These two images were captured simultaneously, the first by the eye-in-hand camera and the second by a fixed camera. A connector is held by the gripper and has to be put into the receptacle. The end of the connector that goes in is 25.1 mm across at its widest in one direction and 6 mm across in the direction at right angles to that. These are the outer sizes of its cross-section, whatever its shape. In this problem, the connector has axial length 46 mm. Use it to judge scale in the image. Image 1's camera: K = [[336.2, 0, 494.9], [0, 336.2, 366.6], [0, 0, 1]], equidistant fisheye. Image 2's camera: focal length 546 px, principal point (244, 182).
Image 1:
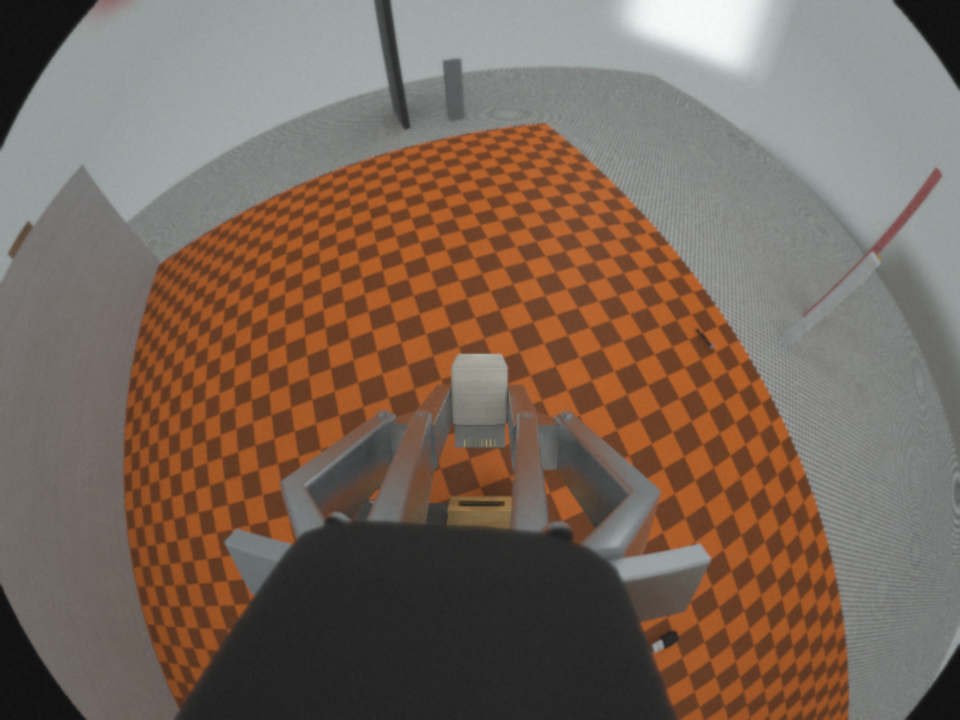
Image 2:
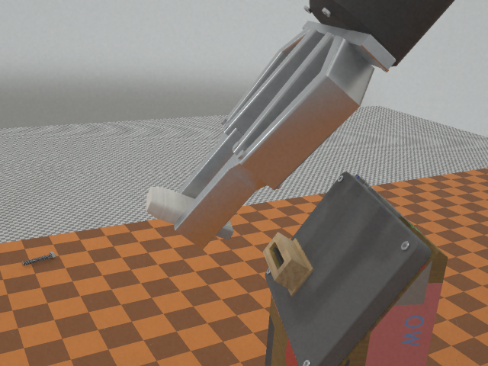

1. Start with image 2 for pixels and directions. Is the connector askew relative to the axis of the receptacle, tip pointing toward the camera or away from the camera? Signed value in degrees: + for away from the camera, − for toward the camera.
-3.1
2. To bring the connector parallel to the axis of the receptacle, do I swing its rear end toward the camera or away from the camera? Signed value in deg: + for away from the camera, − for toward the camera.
-3.1
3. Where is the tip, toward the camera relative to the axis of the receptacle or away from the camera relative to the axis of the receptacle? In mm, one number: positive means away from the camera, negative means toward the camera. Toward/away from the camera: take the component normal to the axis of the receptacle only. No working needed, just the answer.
0.0
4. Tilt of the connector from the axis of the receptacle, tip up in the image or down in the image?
up
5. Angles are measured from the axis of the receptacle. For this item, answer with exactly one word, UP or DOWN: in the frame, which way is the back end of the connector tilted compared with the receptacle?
DOWN
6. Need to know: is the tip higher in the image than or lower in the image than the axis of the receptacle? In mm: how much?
higher, 0.1 mm
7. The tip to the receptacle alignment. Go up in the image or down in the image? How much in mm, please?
down, 0.1 mm
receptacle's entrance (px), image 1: (481, 503)
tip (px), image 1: (480, 446)
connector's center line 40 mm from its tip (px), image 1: (479, 367)
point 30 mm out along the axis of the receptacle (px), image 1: (480, 453)
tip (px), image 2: (228, 226)
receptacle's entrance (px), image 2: (276, 255)
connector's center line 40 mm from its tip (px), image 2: (160, 202)
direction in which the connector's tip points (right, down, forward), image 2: [0.90, 0.34, 0.28]
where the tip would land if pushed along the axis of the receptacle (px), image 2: (276, 255)
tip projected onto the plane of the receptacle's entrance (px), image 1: (481, 503)
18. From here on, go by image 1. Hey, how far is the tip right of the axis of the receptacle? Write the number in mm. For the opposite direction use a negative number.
0.0
